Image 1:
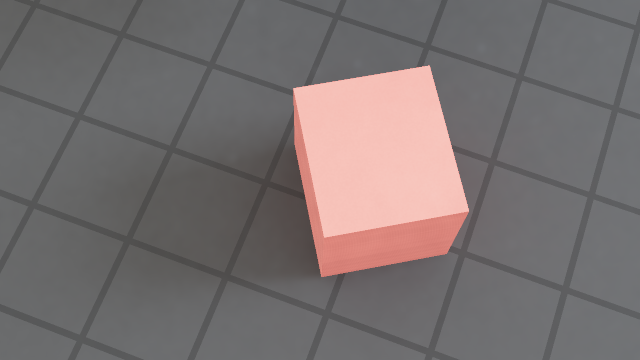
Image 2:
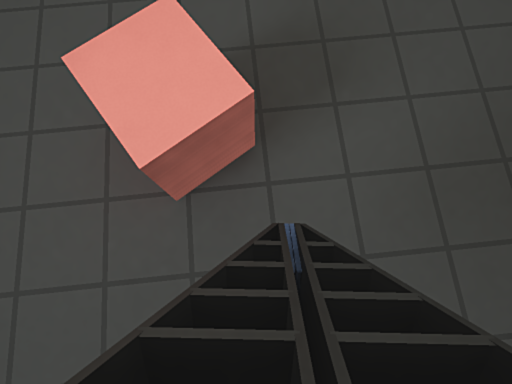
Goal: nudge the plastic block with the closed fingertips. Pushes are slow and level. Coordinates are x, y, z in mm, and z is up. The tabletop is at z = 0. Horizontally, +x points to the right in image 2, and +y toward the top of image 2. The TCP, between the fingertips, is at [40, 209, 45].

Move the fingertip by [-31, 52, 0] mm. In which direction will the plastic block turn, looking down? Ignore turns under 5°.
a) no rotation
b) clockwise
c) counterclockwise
c
